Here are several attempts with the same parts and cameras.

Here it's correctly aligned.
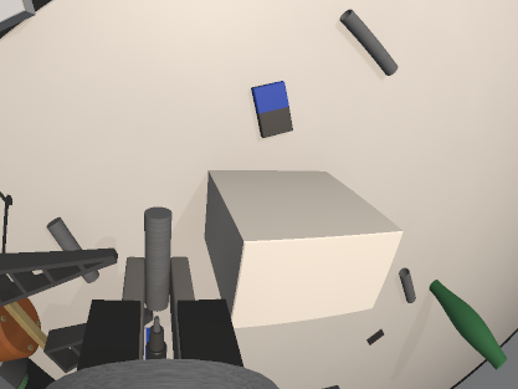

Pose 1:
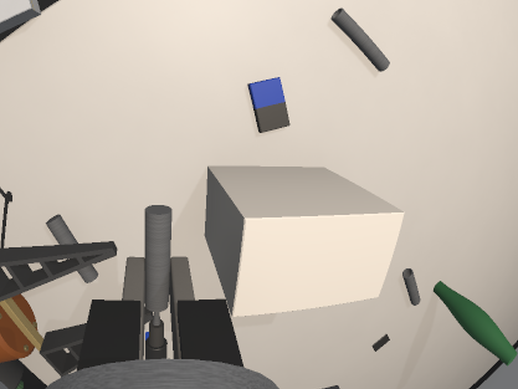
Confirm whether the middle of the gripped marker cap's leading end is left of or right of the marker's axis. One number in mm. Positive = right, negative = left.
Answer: 0.0
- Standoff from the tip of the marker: 3.0 mm

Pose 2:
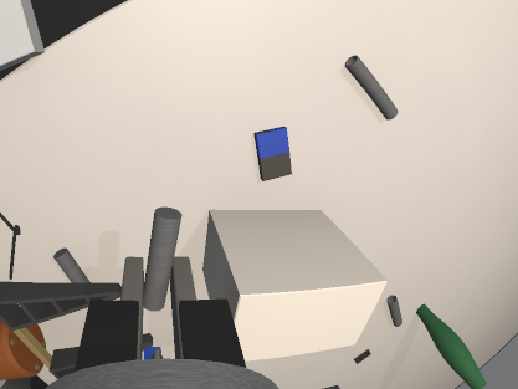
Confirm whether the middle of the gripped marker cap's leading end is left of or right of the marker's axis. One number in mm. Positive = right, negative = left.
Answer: -4.1
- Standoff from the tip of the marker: 38.9 mm

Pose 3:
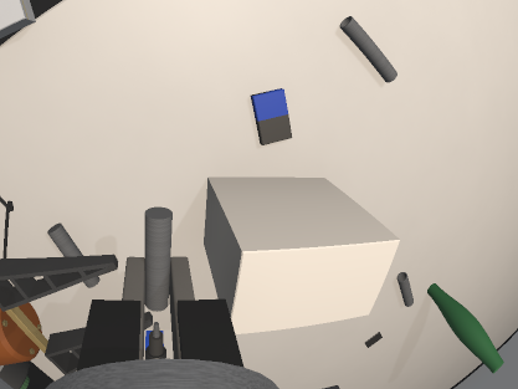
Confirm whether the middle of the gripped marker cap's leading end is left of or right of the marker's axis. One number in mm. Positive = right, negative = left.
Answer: 0.0
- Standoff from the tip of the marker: 15.5 mm

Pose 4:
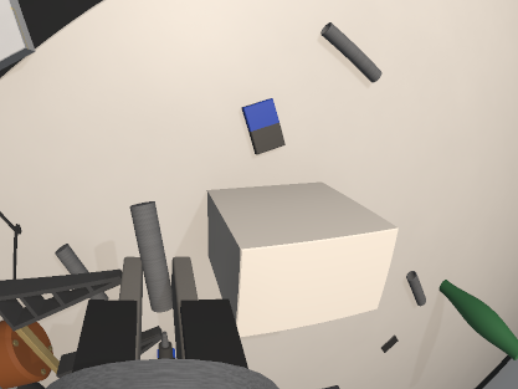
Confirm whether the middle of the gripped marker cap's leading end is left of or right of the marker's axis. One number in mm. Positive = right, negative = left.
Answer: 0.0
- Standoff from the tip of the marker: 23.0 mm

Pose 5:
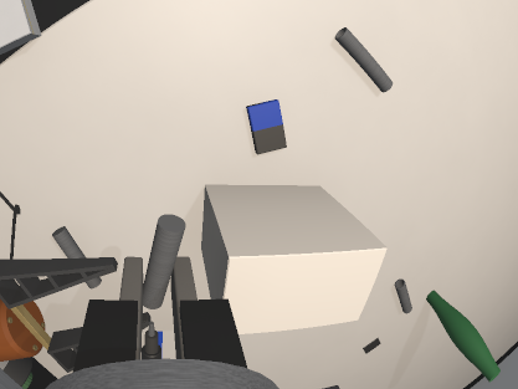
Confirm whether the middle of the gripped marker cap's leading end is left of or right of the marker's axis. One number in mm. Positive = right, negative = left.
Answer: -0.1
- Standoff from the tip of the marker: 22.7 mm

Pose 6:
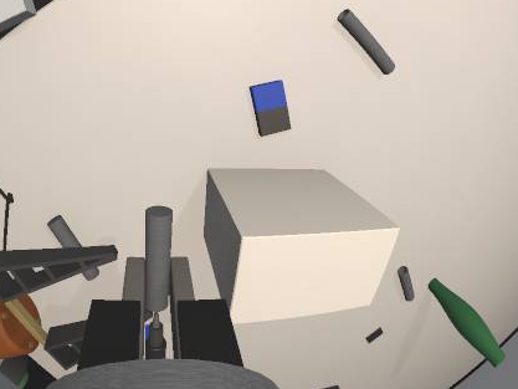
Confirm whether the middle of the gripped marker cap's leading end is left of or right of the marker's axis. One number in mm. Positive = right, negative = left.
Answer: 0.1
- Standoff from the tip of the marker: 10.3 mm

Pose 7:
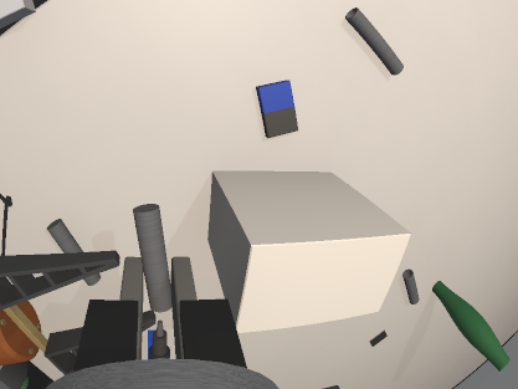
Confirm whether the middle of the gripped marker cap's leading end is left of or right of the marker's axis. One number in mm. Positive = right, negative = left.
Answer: 0.7
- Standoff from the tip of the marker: 10.6 mm
